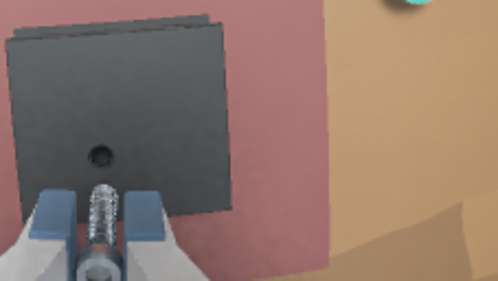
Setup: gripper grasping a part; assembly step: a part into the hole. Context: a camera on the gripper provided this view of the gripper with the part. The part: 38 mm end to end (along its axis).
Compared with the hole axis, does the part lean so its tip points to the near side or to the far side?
near side
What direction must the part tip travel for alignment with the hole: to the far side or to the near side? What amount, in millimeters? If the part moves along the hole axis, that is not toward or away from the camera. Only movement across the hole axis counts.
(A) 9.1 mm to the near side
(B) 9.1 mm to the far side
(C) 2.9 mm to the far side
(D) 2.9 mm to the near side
C
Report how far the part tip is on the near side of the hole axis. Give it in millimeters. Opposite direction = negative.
+2.9
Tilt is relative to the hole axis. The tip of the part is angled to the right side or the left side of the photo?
It is angled to the right side.
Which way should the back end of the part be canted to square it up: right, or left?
It should be canted right.
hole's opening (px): (101, 157)
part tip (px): (104, 195)
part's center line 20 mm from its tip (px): (101, 233)
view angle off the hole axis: 16.9°
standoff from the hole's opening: 40.5 mm
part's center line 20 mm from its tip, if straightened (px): (106, 227)
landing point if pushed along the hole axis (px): (101, 147)
